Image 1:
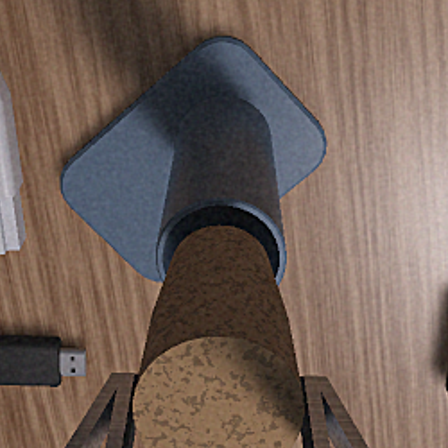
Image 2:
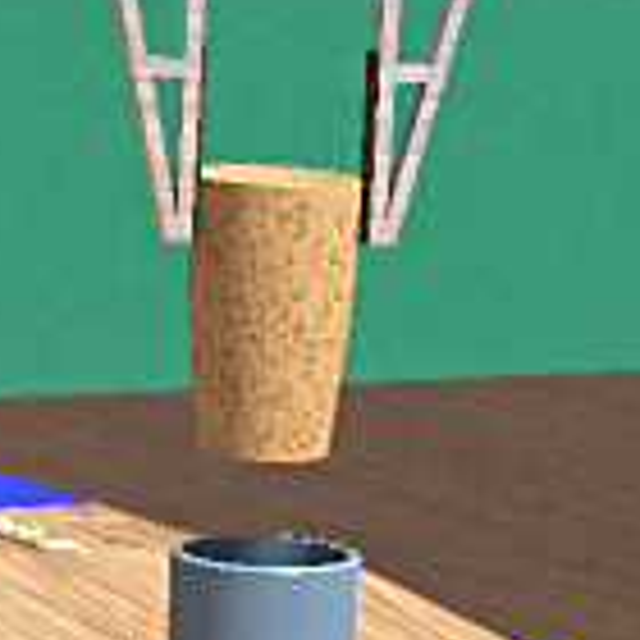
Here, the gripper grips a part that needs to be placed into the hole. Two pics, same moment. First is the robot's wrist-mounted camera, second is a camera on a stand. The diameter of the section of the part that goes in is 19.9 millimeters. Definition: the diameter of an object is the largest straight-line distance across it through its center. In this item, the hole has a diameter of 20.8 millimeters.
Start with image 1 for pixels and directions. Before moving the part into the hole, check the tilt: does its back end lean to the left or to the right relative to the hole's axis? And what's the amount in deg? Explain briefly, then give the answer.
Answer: Tip at [220, 270]
30 mm back along its center line: [218, 390]
If it were straight, that would be at [217, 387]
The difference has a component of 1.8 px to the right
At about 7.9 px/mm, that's 1.8 / 7.9 = 0.2 mm
Its back end leans asin(0.2 / 30) = 0° that way
So: 0°
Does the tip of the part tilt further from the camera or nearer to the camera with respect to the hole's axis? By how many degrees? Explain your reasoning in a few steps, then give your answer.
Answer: Tip at [220, 270]
30 mm back along its center line: [218, 390]
If it were straight, that would be at [217, 387]
The difference has a component of 2.9 px further from the camera
At about 6.74 px/mm, that's 2.9 / 6.74 = 0.4 mm
Its back end leans asin(0.4 / 30) = 1° that way, so its tip points nearer to the camera
So: nearer, 1°
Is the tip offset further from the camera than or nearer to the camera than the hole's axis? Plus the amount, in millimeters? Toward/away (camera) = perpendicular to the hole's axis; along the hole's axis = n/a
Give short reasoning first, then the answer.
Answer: Image 1: tip at [220, 270], hole at [221, 259]
Image 2: tip at [261, 449], hole at [265, 552]
Let g be the gap along the axis, d the offset away from image 1's camera, and s the offset to the right in image 1
s ≈ 0.0 mm
In image 1 it looks 1.8 mm out along the axis: 0.47 g + 0.88 d = 1.8
In image 2 it looks 12.5 mm out along the axis: 0.98 g - 0.17 d + 0.04 s = 12.5
Solving: g = 12.0 mm, d = -4.4 mm
So: nearer, 4.4 mm
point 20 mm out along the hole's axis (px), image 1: [219, 322]
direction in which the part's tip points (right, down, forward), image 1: [0.01, -0.30, 0.95]
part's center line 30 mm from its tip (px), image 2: [274, 207]
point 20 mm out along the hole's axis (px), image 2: [272, 389]
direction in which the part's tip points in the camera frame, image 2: [-0.05, 0.99, 0.13]
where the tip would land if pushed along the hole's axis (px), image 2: [257, 545]
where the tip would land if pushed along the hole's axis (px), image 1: [221, 236]
